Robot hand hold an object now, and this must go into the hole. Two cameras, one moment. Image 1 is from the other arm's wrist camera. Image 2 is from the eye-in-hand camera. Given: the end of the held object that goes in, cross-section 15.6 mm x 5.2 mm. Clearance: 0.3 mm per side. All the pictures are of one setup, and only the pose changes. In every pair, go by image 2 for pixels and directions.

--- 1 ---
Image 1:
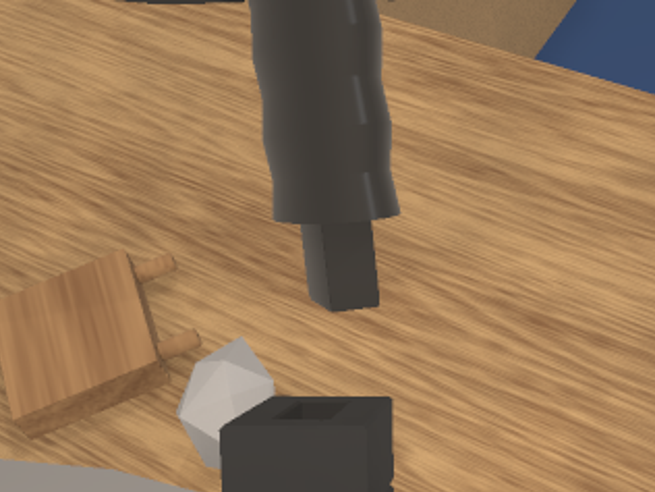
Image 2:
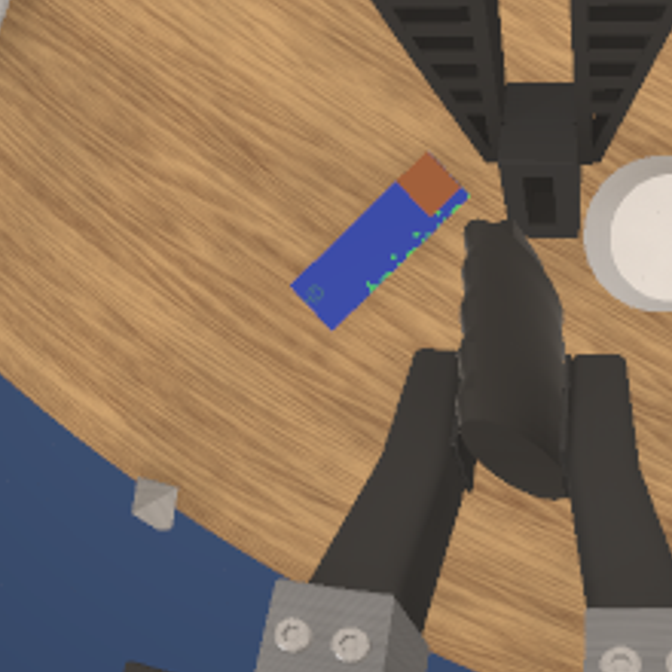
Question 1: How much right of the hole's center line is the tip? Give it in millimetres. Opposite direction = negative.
-4.2
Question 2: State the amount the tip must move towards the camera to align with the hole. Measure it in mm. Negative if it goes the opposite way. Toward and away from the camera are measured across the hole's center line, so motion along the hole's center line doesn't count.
-1.5
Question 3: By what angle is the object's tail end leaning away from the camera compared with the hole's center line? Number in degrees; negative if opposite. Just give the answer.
-5

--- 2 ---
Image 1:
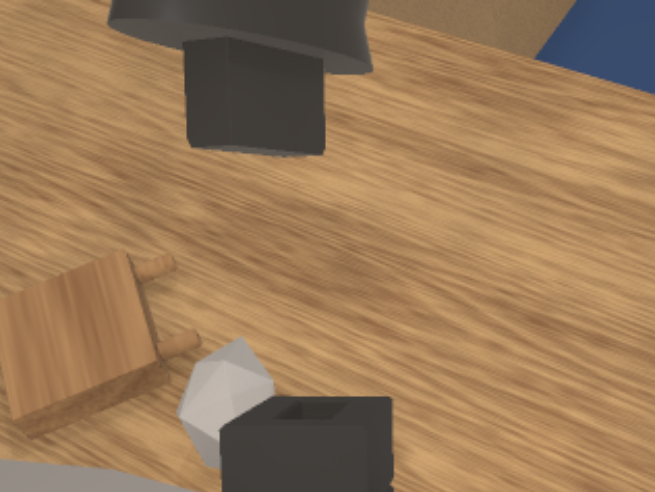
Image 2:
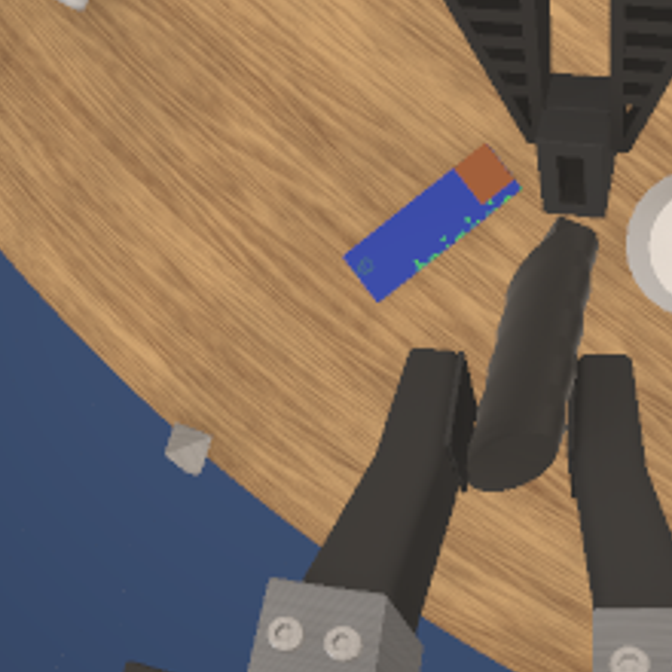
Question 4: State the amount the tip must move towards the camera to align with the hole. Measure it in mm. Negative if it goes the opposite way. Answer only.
-13.8
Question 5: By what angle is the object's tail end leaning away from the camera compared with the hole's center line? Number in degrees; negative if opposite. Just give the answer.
0

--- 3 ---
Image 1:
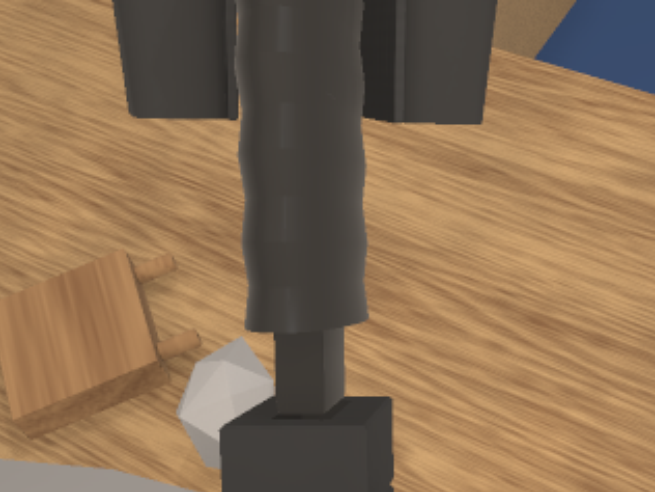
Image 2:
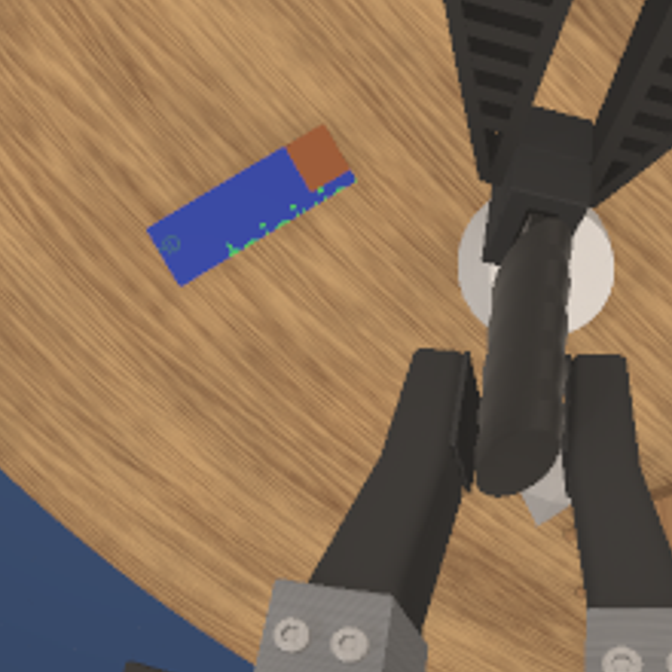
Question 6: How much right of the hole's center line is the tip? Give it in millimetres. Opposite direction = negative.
0.1
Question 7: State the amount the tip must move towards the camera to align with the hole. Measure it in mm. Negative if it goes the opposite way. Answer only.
-0.3
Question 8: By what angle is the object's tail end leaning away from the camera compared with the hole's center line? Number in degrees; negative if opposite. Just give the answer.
0

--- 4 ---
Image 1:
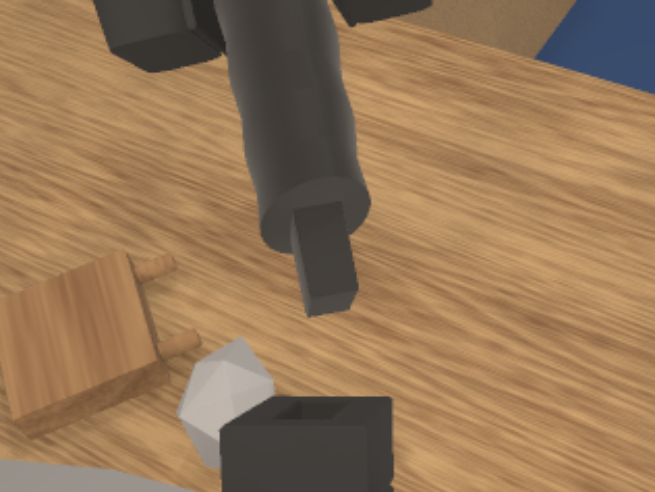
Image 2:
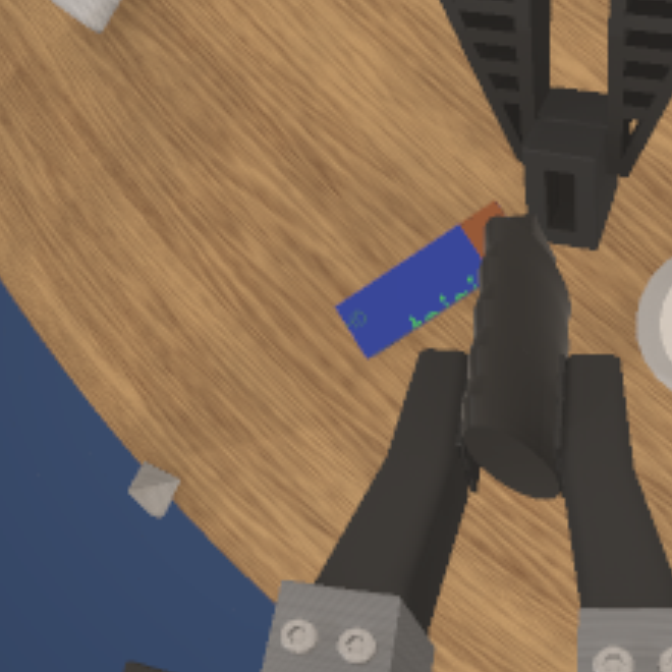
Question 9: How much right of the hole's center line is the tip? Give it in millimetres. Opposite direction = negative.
-2.5
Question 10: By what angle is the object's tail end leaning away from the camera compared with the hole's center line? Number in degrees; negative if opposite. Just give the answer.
5

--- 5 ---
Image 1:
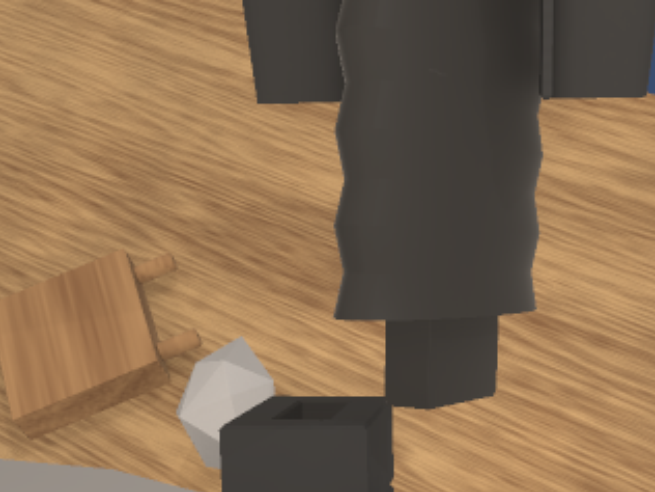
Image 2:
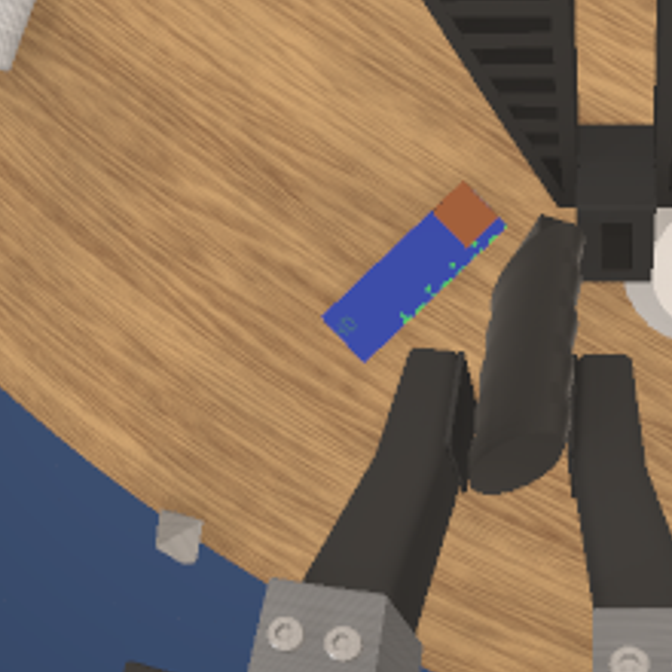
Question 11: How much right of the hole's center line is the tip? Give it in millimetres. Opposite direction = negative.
-15.3
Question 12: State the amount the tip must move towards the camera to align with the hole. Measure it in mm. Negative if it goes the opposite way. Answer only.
-4.6
